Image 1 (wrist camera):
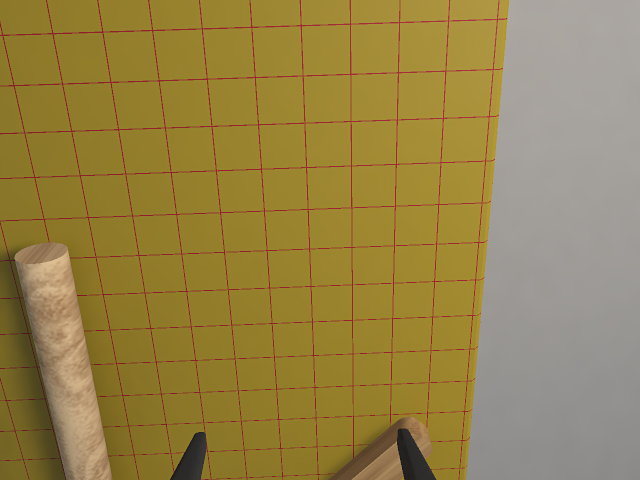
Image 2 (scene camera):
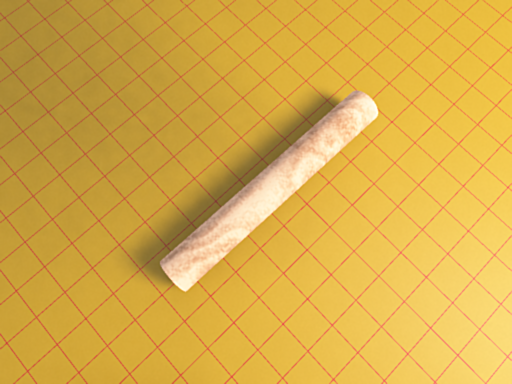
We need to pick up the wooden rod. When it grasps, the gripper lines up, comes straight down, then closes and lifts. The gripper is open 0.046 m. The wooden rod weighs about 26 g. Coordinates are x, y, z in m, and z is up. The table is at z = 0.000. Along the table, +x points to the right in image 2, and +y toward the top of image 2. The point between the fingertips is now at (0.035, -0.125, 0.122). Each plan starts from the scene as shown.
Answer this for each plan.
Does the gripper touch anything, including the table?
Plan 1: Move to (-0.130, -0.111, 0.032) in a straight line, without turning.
No.
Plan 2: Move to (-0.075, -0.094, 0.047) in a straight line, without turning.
No.
